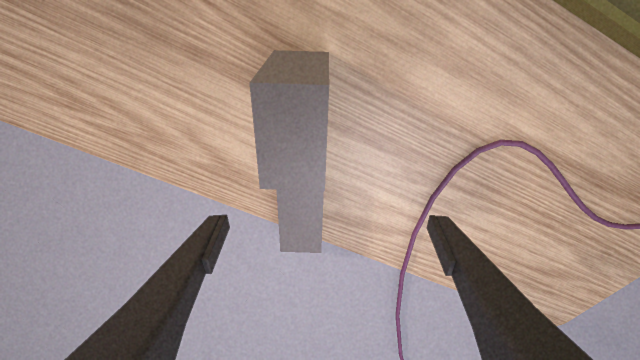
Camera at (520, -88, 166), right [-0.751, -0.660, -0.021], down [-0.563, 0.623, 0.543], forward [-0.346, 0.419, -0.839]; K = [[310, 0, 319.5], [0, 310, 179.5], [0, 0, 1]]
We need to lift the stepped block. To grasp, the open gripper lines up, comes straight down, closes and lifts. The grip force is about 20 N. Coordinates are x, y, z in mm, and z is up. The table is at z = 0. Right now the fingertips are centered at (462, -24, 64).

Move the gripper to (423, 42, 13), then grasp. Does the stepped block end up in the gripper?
No

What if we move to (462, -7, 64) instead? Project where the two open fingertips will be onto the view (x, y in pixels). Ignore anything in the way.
(209, 241) and (397, 242)

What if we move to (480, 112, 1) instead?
(135, 255) and (246, 256)

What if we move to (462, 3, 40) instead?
(213, 220) and (374, 220)

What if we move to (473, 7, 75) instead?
(161, 265) and (359, 266)
